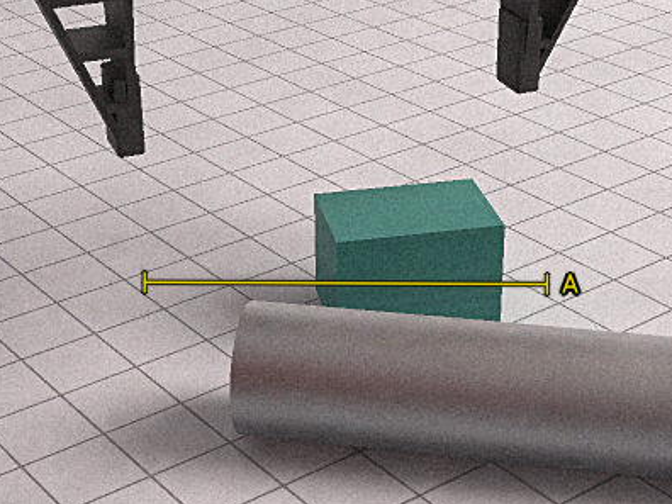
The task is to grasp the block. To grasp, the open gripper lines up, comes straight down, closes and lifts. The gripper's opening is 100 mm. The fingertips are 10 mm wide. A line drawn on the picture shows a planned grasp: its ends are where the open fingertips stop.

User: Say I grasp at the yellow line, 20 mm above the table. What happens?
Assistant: It slips out as the fingers close.
